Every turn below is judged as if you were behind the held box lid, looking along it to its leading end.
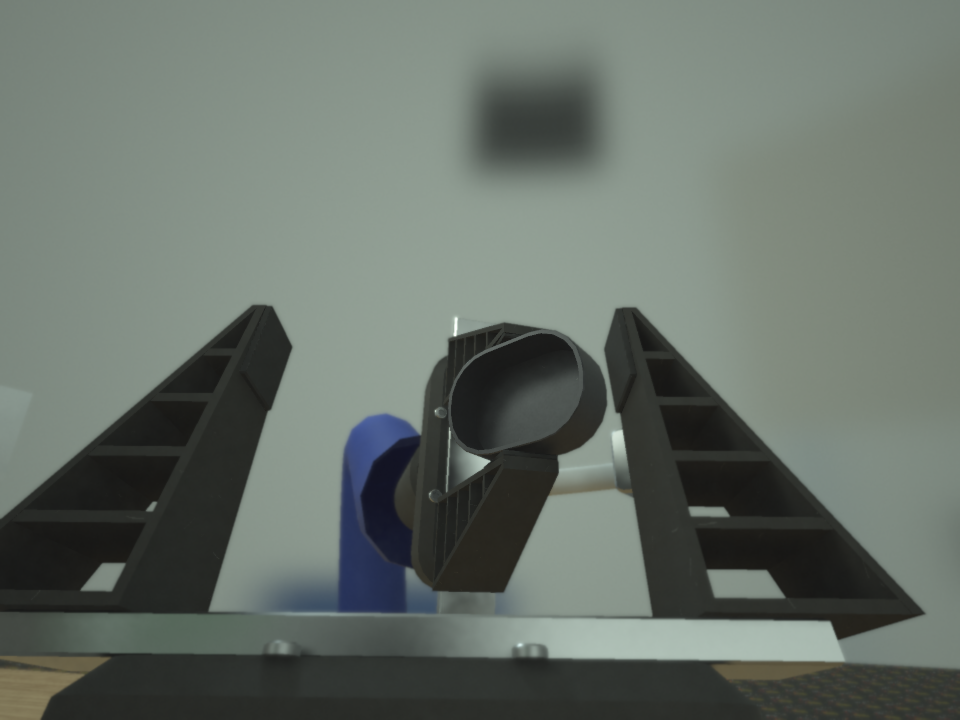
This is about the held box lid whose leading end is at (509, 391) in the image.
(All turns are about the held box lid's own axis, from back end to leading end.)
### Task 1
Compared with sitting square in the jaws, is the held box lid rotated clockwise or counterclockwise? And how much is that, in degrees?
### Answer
clockwise, 5 degrees
